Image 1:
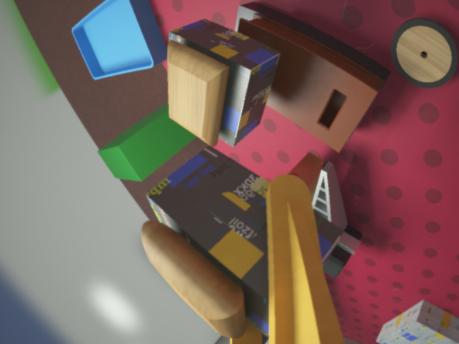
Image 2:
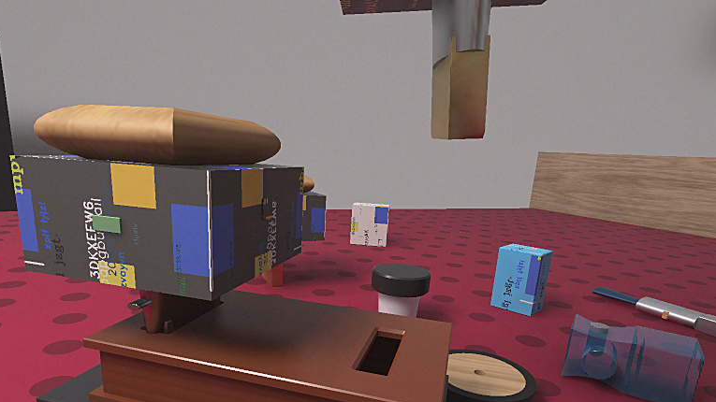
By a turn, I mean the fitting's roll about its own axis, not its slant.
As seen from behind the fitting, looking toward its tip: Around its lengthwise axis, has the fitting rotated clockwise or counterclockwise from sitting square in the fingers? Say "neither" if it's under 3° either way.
Counterclockwise
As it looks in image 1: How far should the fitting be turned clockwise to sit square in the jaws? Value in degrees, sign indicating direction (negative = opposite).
+13
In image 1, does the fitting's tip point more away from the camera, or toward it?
Away
